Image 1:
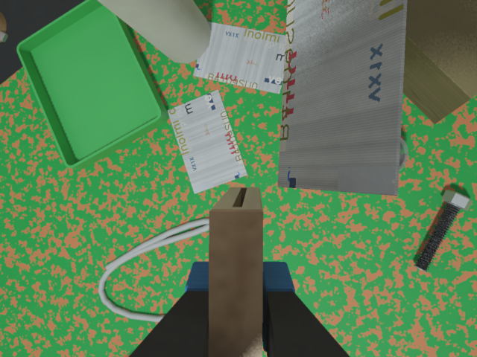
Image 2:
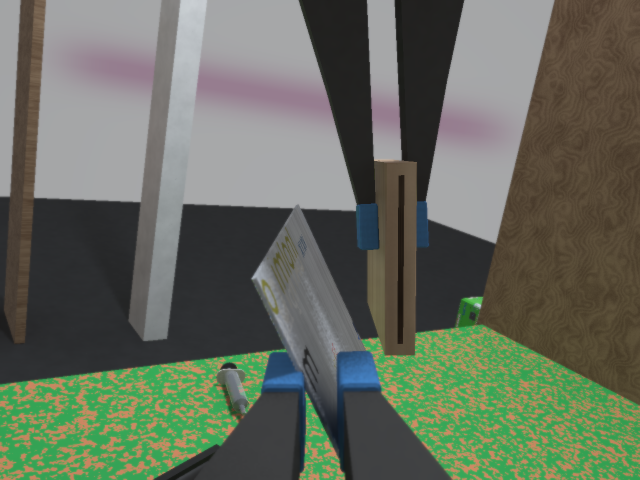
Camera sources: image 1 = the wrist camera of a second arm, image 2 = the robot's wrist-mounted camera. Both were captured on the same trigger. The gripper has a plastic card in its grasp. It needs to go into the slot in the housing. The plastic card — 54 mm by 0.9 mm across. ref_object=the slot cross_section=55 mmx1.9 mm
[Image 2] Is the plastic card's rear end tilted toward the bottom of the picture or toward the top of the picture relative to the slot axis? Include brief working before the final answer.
Tip at [332, 280]
50 mm back along its center line: [327, 338]
If it were straight, that would be at [337, 327]
The difference has a component of 11.0 px toward the bottom of the picture
At about 4.11 px/mm, that's 11.0 / 4.11 = 2.7 mm
Its rear end leans asin(2.7 / 50) = 3° that way, so its tip points toward the top of the picture
=> down
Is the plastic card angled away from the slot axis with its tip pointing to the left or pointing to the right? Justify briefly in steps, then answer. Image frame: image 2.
Tip at [332, 280]
50 mm back along its center line: [327, 338]
If it were straight, that would be at [337, 327]
The difference has a component of 10.3 px to the left
At about 4.25 px/mm, that's 10.3 / 4.25 = 2.4 mm
Its rear end leans asin(2.4 / 50) = 3° that way, so its tip points to the right
=> right
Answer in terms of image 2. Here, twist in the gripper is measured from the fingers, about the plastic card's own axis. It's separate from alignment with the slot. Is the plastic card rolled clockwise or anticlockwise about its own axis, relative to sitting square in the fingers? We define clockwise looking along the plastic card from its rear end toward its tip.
anticlockwise
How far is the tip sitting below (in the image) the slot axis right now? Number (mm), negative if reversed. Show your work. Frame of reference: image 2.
Tip at [332, 280], slot at [400, 261]
Gap along the axis ≈ 0.9 mm
Pushed straight in, it lands at [332, 280]
Its miss has a component of 18.8 px toward the bottom of the picture
Scale that way ≈ 3.05 px/mm
Offset = 18.8 / 3.05 = 6.2 mm
=> +6.2
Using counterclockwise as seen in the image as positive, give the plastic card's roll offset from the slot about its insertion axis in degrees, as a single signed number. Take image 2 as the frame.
24
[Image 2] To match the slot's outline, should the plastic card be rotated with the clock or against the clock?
with
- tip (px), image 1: [324, 190]
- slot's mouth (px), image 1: [241, 195]
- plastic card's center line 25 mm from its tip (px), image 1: [329, 97]
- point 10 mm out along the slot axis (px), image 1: [241, 156]
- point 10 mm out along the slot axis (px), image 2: [405, 267]
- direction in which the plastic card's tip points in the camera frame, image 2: [0.05, -0.19, 0.98]
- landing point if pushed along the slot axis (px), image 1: [324, 193]
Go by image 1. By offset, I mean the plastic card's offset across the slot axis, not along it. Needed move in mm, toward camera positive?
7.4 mm
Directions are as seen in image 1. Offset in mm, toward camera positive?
-7.4 mm
